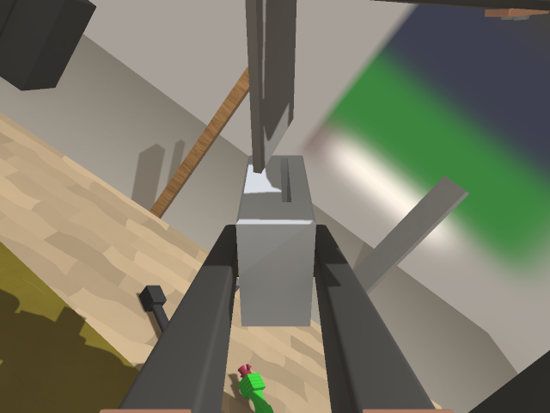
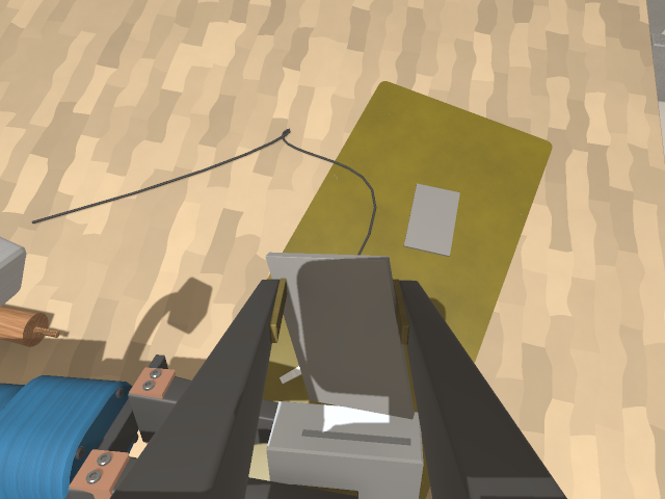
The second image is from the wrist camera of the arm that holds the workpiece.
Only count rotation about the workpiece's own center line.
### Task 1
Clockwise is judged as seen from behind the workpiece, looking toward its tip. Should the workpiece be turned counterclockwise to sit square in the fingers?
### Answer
Yes
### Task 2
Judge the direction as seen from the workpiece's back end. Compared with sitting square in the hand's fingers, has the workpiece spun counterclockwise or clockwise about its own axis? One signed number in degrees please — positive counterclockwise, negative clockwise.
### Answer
-22
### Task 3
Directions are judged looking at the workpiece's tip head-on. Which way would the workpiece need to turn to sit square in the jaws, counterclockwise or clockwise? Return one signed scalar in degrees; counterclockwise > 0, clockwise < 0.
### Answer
-22
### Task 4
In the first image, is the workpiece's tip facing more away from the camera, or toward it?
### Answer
Away
